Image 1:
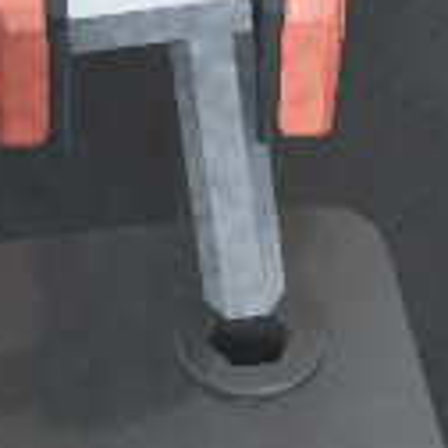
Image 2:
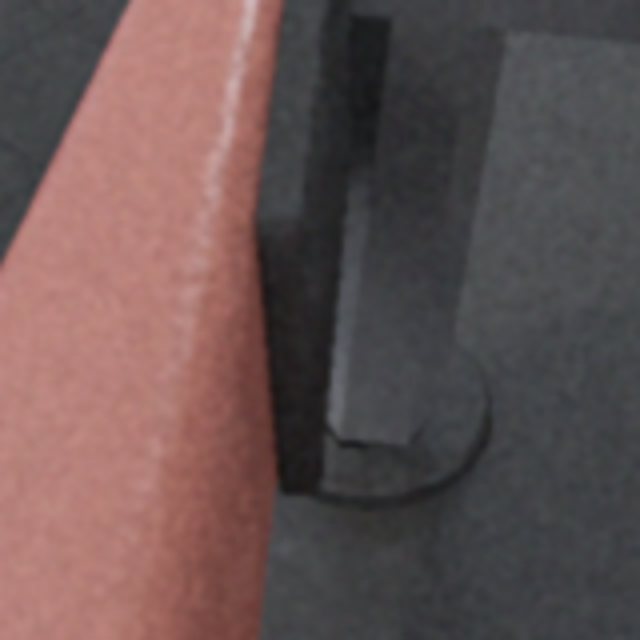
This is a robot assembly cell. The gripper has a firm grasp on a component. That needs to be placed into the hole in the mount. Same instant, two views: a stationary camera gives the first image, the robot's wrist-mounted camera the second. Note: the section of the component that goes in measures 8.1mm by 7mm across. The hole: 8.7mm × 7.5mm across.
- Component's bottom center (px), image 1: (245, 297)
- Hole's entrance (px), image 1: (249, 337)
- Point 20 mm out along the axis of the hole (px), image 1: (256, 192)
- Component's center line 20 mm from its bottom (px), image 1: (225, 141)
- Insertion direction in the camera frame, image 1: [0.05, 0.64, 0.77]
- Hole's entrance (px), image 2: (374, 400)
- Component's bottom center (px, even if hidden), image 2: (375, 399)
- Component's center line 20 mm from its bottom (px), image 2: (406, 180)
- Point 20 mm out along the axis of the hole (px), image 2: (362, 163)
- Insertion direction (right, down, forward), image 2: [0.00, 0.76, 0.65]
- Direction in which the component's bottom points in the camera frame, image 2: [-0.12, 0.70, 0.71]
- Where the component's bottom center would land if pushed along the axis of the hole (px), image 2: (377, 432)
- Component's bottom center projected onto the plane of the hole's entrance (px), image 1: (244, 319)
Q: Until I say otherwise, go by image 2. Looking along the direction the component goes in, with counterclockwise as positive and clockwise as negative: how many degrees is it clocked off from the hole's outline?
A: -7°
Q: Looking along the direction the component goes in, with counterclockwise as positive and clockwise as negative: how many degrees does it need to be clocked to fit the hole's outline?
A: 7°
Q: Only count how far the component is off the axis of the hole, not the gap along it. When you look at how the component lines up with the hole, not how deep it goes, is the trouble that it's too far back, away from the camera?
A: No
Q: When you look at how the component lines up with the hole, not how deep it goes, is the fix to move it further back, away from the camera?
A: Yes
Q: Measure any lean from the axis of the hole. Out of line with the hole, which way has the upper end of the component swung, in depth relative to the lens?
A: Toward the lens
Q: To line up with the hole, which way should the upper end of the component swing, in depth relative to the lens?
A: Away from the lens
